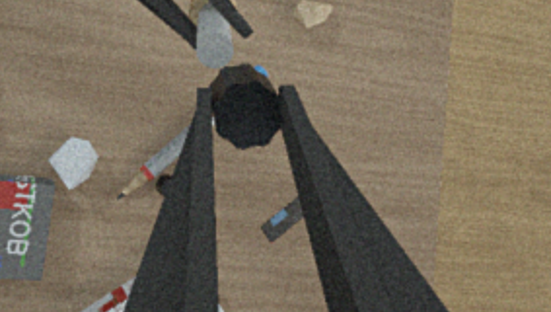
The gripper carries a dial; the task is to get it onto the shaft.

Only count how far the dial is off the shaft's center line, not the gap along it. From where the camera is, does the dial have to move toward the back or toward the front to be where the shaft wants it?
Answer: front
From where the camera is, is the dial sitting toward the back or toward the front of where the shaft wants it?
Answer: back
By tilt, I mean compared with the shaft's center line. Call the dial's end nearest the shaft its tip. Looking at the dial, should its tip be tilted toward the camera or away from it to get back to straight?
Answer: toward
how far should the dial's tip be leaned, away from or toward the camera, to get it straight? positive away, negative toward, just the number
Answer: -2.7°
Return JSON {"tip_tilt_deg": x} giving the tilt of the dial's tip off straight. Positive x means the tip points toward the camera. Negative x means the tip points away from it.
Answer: {"tip_tilt_deg": -2.7}
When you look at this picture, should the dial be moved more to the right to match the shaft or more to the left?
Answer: left
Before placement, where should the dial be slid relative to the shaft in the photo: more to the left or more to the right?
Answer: It should be slid more to the left.
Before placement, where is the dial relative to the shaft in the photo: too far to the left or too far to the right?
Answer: It's too far to the right.
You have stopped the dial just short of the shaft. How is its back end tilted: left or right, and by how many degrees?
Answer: Right, 3.7°
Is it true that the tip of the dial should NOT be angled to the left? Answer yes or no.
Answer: yes
